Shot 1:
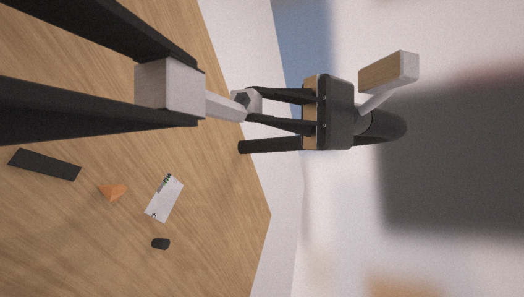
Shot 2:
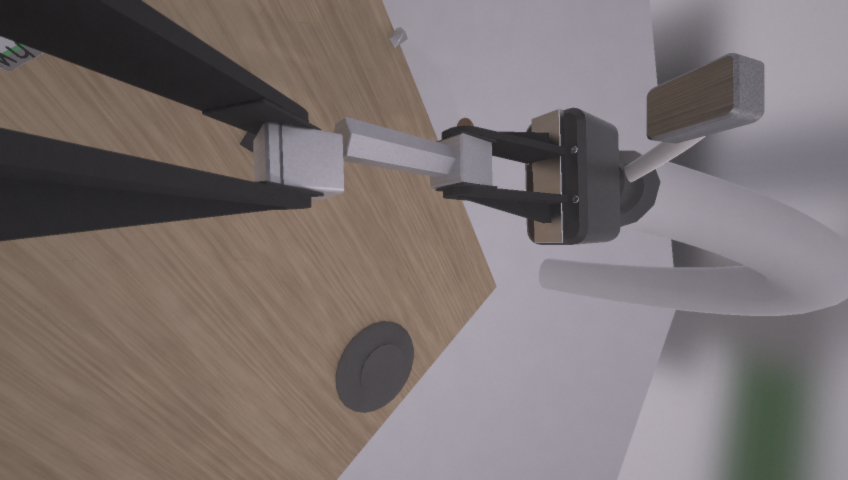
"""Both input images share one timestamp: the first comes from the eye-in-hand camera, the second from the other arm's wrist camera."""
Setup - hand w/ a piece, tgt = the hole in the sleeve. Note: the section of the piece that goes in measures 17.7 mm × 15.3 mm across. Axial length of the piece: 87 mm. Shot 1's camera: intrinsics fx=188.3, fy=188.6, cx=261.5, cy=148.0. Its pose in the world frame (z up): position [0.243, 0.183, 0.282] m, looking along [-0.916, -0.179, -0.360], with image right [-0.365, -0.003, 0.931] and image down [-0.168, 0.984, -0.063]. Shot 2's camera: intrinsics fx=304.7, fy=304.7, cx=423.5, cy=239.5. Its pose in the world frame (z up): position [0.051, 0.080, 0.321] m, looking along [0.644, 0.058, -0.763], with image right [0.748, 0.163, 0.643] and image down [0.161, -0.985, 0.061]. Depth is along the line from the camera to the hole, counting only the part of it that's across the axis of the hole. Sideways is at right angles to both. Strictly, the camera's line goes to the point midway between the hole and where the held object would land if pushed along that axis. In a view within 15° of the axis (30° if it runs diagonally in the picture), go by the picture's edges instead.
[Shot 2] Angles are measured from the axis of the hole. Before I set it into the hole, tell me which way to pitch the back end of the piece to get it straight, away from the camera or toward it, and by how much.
Toward the camera by 4°
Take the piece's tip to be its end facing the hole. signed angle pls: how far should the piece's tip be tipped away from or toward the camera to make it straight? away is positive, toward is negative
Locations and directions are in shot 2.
+4°
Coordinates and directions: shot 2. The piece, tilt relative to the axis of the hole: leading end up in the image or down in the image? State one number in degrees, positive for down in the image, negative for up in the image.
-2
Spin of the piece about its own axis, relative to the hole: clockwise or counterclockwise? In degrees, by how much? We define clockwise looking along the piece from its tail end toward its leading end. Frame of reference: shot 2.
0°
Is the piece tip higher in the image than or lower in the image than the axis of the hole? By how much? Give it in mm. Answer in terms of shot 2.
higher, 12.2 mm
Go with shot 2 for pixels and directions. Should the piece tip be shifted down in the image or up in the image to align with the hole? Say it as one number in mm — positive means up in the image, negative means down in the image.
-12.2
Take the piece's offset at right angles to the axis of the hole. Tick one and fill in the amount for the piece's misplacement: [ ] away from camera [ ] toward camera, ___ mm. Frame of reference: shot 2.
Away from camera, 4.0 mm
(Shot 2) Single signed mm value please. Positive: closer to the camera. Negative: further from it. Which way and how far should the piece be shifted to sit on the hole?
4.0
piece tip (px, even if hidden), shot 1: (239, 114)
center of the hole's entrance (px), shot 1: (241, 100)
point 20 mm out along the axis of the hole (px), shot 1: (231, 95)
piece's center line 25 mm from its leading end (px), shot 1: (223, 109)
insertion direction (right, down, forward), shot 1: [0.31, -0.02, 0.95]
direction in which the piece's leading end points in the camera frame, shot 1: [0.39, -0.01, 0.92]
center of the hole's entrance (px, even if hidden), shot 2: (331, 169)
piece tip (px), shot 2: (340, 138)
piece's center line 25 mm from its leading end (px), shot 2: (390, 150)
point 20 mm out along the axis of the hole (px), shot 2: (376, 174)
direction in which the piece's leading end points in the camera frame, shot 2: [-0.74, 0.02, -0.67]
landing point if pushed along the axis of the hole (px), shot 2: (329, 136)
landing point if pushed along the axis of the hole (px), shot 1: (241, 114)
